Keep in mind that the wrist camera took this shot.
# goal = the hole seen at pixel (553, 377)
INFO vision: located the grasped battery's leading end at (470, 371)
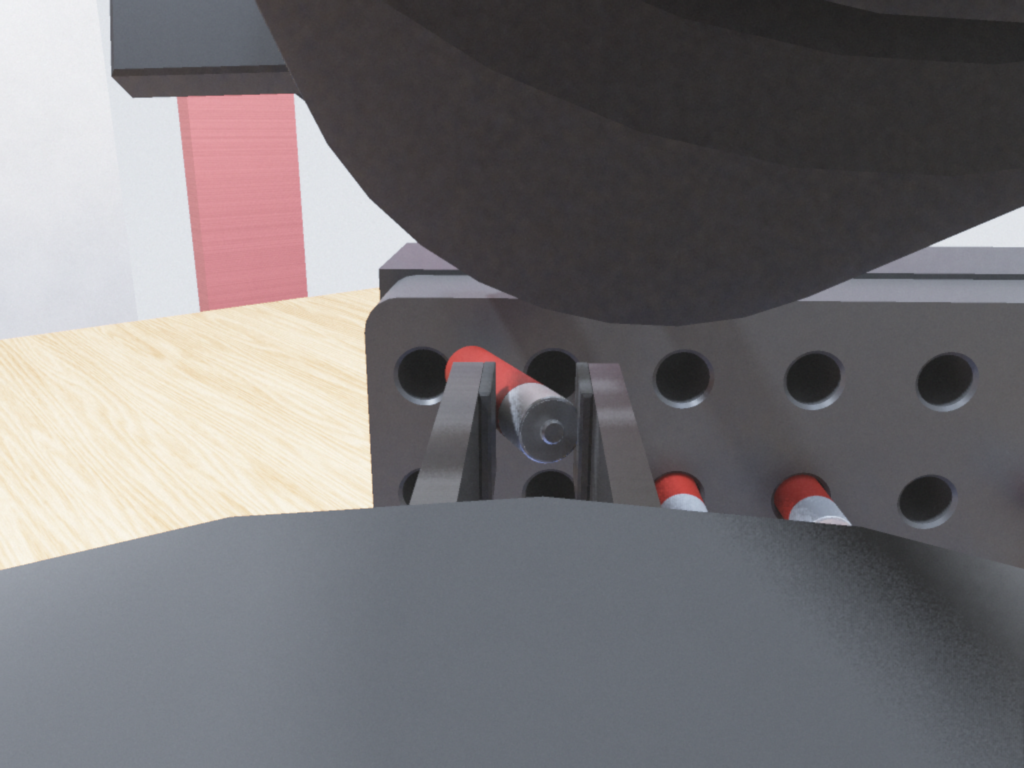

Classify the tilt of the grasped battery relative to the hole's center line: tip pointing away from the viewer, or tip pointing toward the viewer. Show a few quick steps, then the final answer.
Tip at (470, 371)
30 mm back along its center line: (520, 408)
If it were straight, that would be at (456, 423)
The difference has a component of 17.3 px toward the viewer
At about 5.72 px/mm, that's 17.3 / 5.72 = 3.0 mm
Its rear end leans asin(3.0 / 30) = 6° that way, so its tip points away from the viewer
=> Away
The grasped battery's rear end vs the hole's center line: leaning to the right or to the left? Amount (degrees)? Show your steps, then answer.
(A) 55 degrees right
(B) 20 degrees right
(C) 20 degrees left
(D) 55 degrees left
Tip at (470, 371)
30 mm back along its center line: (520, 408)
If it were straight, that would be at (456, 423)
The difference has a component of 61.6 px to the right
At about 6.07 px/mm, that's 61.6 / 6.07 = 10.1 mm
Its rear end leans asin(10.1 / 30) = 20° that way, so its tip points to the left
=> B
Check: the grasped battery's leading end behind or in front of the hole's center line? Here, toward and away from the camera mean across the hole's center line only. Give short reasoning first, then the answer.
Tip at (470, 371), hole at (553, 377)
Gap along the axis ≈ 10.4 mm
Pushed straight in, it lands at (474, 357)
Its miss has a component of 12.3 px toward the viewer
Scale that way ≈ 4.56 px/mm
Offset = 12.3 / 4.56 = 2.7 mm
=> In front
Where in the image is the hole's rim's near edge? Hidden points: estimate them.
(555, 351)
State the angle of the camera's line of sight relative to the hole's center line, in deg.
17
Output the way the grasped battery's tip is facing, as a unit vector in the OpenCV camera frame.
[-0.32, -0.21, 0.92]
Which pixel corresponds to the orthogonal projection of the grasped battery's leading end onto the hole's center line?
(554, 392)
